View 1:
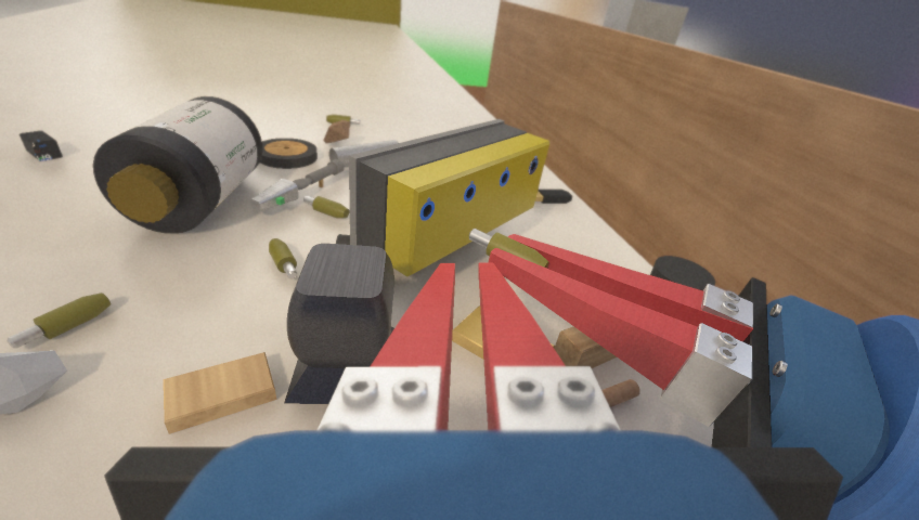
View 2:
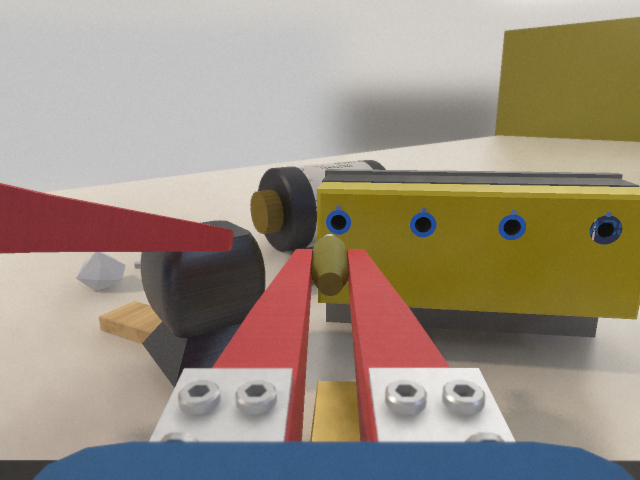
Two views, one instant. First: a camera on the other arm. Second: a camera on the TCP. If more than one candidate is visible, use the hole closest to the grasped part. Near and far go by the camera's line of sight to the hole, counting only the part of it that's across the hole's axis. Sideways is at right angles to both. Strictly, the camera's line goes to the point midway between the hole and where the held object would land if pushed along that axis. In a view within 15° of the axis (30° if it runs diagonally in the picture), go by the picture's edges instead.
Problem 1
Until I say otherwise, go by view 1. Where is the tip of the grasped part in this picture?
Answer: [471, 233]

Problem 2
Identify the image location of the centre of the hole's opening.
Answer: [427, 210]

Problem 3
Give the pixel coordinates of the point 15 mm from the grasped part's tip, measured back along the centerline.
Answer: [500, 247]

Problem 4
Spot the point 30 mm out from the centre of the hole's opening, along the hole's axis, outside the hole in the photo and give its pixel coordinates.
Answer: [477, 236]

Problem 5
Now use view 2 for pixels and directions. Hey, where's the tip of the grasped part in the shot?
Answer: [329, 240]

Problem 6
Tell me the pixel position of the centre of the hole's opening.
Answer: [338, 222]

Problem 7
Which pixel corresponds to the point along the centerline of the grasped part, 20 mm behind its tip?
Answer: [329, 262]

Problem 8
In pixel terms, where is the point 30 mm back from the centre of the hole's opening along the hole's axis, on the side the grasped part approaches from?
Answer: [328, 243]

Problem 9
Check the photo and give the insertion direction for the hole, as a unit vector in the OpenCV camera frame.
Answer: [0.15, -0.29, 0.95]

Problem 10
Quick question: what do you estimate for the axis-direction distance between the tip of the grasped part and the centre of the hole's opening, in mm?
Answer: 26.4 mm

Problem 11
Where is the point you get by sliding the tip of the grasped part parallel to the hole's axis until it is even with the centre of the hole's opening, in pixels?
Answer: [338, 222]

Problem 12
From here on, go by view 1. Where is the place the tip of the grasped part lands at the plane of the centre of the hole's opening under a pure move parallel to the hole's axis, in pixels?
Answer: [427, 210]

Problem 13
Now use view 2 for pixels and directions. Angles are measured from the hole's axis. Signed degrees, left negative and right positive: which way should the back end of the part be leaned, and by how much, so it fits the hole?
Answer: -8.3°

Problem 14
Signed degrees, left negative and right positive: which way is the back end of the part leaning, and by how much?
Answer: +8.3°

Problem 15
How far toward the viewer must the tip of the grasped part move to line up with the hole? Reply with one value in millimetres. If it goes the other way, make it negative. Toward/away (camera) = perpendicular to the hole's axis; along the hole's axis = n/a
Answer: -0.1
